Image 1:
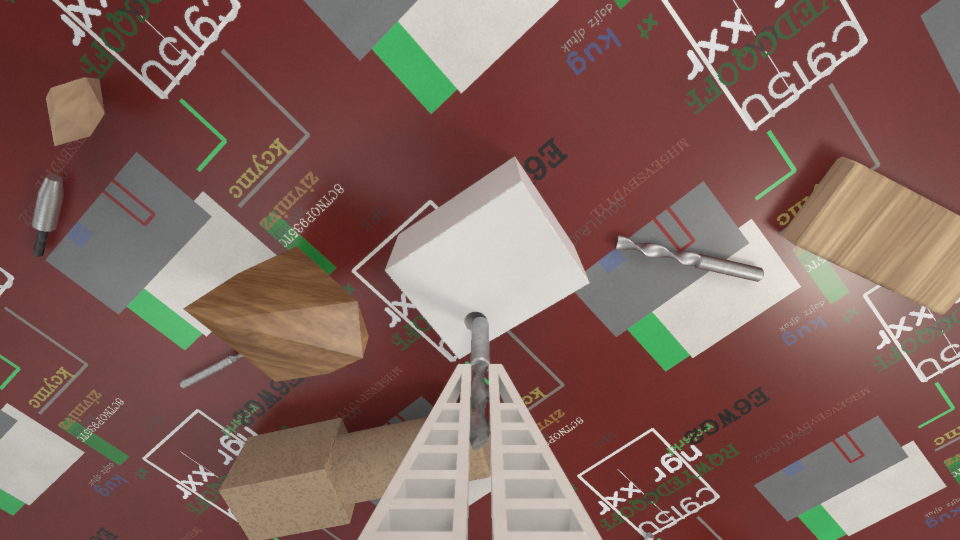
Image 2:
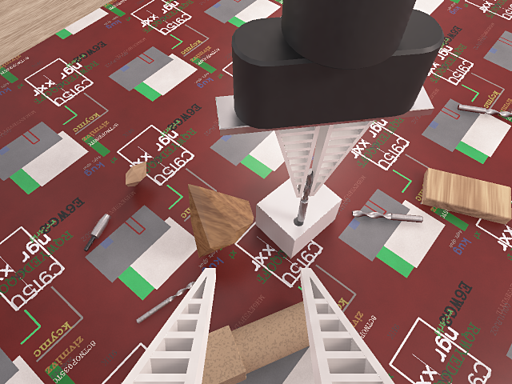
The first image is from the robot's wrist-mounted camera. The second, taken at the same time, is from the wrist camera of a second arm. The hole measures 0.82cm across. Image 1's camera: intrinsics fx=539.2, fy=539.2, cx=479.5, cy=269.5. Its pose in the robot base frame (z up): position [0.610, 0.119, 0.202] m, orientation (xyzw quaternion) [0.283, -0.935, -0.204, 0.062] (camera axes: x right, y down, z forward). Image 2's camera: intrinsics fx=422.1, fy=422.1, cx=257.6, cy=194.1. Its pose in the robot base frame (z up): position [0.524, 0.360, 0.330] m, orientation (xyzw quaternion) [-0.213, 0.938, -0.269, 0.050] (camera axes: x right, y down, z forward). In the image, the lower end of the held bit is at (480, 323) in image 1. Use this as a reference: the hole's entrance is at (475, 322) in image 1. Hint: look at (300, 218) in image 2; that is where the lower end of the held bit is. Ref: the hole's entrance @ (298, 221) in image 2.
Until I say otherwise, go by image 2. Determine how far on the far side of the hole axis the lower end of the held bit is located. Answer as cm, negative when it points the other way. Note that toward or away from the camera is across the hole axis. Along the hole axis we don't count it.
0.13
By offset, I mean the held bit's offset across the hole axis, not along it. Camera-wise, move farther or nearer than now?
Nearer
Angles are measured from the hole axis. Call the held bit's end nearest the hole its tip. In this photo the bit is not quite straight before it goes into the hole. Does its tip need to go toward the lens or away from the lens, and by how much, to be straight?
Away from the lens, 2°
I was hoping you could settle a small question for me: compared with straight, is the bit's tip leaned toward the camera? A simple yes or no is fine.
Yes
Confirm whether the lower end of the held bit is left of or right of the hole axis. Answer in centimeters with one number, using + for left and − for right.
-0.13
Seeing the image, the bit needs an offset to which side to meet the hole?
The left
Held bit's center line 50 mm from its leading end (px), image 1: (480, 412)
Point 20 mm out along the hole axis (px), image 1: (475, 353)
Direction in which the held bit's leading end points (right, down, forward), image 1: [0.00, -0.38, 0.92]
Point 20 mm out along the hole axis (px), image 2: (301, 208)
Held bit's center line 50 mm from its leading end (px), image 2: (307, 181)
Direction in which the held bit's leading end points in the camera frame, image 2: [-0.01, 0.56, 0.83]
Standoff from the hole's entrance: 0.24 cm
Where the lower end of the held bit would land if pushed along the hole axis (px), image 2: (300, 220)
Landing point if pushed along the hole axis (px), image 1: (480, 320)
